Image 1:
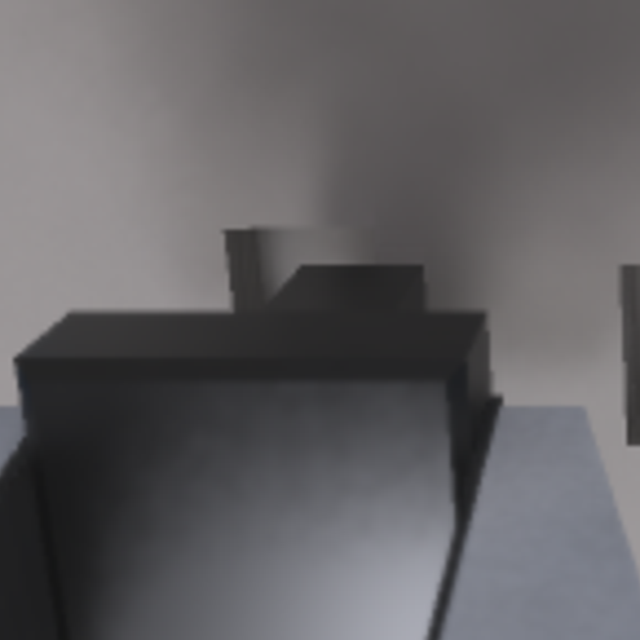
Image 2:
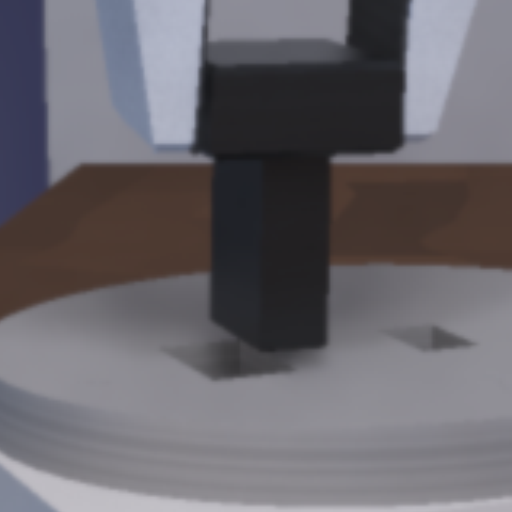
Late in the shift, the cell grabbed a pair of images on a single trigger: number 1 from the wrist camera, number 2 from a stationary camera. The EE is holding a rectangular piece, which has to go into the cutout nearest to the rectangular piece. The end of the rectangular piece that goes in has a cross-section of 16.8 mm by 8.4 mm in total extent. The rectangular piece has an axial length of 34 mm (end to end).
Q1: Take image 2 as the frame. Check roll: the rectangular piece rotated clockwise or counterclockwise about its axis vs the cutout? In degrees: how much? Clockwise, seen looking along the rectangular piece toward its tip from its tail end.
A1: Clockwise, 0.9°
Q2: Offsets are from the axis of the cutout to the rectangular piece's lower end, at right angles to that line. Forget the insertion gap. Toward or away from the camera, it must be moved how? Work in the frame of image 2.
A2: Toward the camera
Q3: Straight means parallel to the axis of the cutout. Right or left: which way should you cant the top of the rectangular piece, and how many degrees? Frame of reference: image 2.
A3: Left, 2.2 degrees
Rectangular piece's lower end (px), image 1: (372, 381)
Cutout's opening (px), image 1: (312, 359)
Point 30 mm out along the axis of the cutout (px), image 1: (182, 502)
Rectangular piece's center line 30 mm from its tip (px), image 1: (274, 546)
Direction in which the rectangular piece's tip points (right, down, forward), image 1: [0.00, -0.39, 0.92]
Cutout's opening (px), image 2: (226, 359)
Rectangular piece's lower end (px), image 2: (267, 334)
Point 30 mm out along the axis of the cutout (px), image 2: (221, 106)
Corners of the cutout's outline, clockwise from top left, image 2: (157, 348), (239, 339), (299, 371), (213, 380)
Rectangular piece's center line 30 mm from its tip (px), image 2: (272, 82)
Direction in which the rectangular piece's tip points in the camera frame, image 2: [-0.02, 0.99, 0.12]
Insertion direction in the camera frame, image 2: [0.02, 0.99, 0.11]
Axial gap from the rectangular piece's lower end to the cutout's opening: 2.6 mm
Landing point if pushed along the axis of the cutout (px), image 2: (267, 356)
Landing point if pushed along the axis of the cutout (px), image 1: (380, 371)
